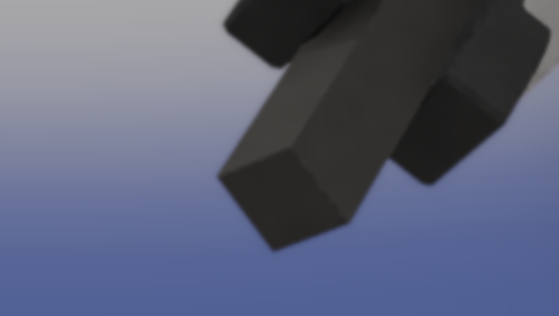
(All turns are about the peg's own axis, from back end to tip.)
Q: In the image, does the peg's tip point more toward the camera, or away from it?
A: Toward
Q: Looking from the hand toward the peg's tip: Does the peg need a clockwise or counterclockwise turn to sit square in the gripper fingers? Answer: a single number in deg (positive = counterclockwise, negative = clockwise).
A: -19
